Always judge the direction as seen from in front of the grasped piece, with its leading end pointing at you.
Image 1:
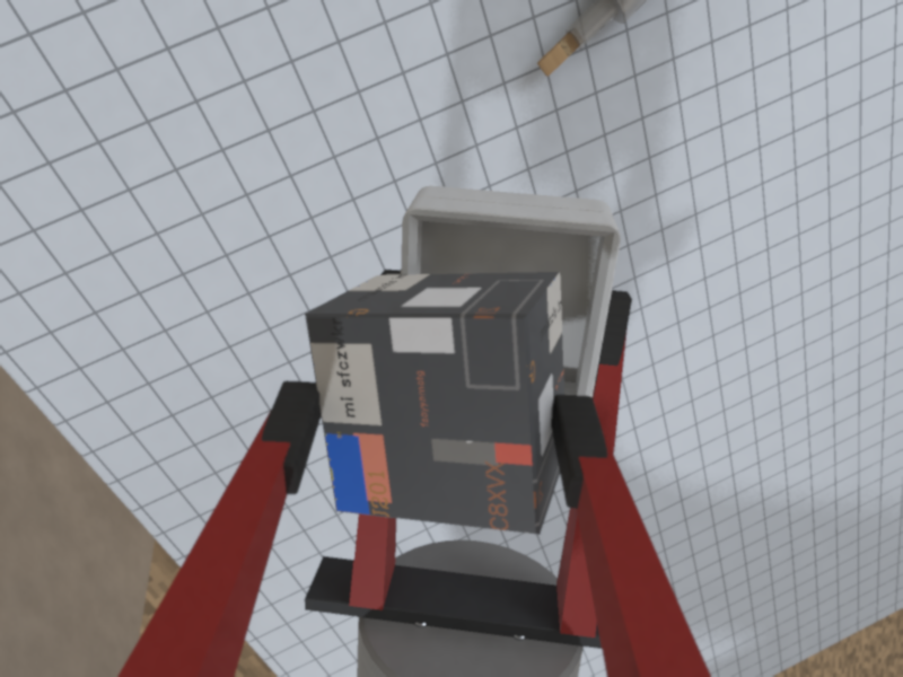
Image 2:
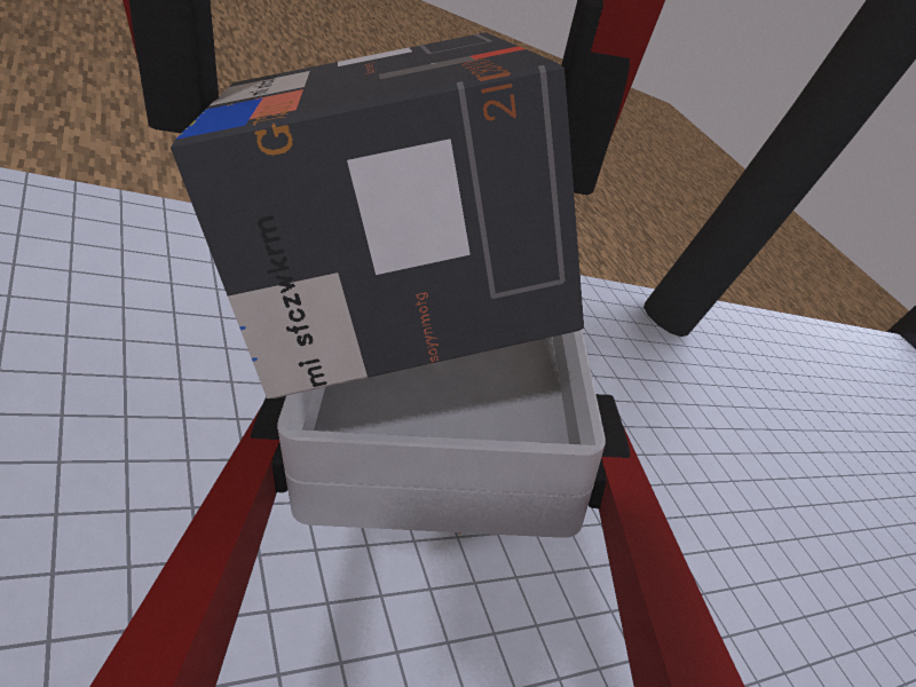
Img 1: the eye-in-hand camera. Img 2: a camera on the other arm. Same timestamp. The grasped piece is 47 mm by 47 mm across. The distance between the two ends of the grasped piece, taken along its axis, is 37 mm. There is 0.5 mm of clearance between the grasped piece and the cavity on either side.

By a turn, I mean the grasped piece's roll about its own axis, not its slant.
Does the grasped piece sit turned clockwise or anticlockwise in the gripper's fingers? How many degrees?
clockwise, 9 degrees
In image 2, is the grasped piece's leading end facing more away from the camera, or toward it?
away
